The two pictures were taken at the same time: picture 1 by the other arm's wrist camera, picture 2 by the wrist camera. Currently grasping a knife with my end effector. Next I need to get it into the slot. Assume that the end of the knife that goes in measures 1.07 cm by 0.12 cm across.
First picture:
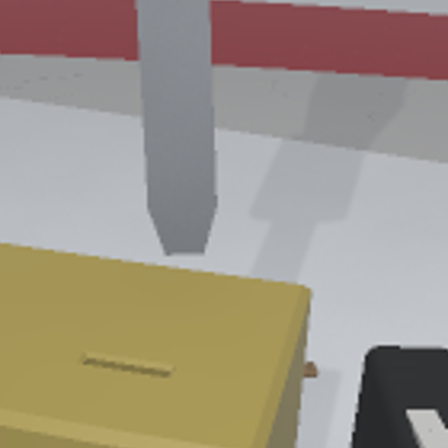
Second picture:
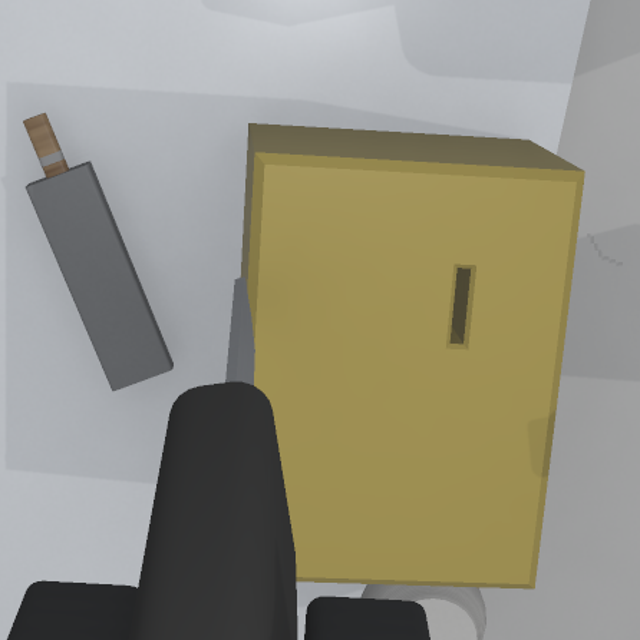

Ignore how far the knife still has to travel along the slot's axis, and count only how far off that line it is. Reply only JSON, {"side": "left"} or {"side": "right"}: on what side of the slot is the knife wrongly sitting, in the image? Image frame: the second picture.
{"side": "left"}

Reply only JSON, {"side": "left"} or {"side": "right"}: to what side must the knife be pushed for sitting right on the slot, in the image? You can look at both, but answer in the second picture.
{"side": "right"}

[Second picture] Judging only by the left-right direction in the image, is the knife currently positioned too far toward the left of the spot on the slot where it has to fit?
Yes

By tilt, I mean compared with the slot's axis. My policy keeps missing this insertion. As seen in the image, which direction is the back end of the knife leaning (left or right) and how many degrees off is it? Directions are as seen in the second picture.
Left, 2 degrees

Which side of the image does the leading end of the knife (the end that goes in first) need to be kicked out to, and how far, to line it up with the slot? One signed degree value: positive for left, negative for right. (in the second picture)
2°

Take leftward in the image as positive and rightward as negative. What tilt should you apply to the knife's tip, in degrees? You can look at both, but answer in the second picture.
2°

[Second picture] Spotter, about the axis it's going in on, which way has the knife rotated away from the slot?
Counterclockwise

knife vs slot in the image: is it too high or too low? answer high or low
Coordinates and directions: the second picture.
high

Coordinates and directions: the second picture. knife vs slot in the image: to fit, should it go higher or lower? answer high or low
low

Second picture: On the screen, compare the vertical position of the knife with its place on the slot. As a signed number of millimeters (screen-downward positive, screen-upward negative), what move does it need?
+2.5 mm

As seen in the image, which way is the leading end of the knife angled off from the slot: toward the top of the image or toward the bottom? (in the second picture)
top

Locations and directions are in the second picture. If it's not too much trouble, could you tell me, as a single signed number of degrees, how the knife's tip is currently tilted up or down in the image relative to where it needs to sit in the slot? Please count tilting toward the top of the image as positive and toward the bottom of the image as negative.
+5°
